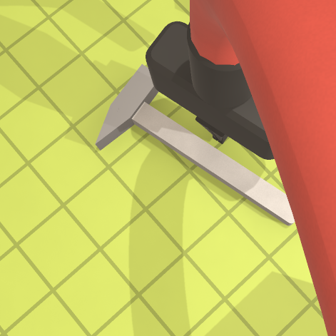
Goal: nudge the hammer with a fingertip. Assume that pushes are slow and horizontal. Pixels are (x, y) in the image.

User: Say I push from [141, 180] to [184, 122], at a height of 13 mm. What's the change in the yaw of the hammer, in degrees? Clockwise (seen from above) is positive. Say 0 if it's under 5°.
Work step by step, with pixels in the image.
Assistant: In the image, it goes mostly up.
The center of mass is at [141, 110].
The push's line passes right of the center of mass.
Pushing up, right of the center of mass, turns it counterclockwise.
Answer: -33
